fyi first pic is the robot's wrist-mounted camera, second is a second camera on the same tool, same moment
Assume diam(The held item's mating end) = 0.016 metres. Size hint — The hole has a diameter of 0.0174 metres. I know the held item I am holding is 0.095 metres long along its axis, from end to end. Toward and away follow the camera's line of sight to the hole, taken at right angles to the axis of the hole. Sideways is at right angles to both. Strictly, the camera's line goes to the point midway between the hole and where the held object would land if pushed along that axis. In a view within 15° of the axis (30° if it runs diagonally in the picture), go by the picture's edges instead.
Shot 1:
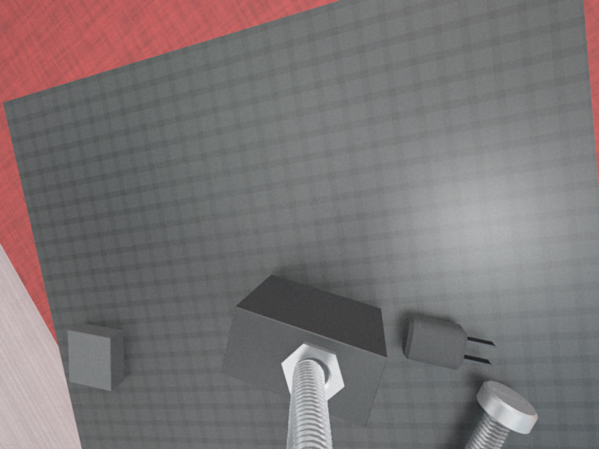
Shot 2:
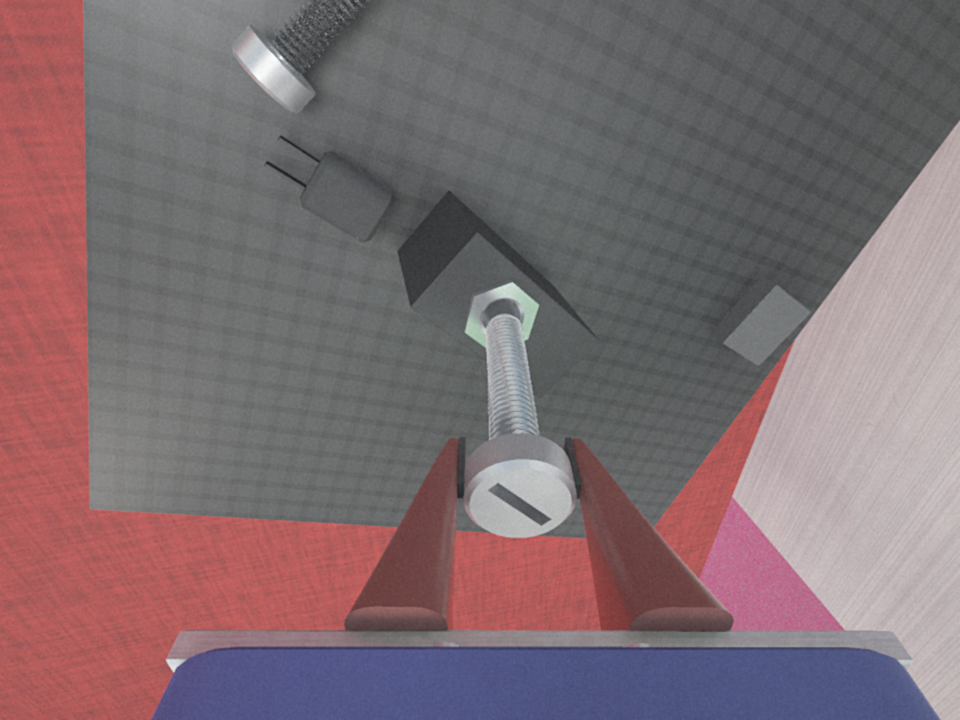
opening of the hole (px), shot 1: (312,374)
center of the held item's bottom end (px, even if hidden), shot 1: (308,374)
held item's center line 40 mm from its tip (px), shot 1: (309,426)
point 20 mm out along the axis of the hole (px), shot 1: (304,400)
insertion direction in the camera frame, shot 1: [0.21, -0.11, 0.97]
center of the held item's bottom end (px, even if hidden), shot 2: (504,329)
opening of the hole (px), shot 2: (502,318)
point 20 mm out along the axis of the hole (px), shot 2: (515,342)
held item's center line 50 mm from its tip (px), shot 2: (510,400)
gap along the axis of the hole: 4 mm
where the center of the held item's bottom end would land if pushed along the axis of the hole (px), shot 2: (501,324)
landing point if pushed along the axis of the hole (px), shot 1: (309,369)
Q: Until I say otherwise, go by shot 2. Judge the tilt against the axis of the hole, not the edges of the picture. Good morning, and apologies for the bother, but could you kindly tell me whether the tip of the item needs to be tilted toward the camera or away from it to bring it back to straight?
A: Toward
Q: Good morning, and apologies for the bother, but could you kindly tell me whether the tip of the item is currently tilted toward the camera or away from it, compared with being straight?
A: Away
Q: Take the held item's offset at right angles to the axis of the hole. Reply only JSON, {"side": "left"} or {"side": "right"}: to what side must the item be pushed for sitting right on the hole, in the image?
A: {"side": "right"}
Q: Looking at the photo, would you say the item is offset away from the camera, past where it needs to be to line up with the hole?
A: Yes
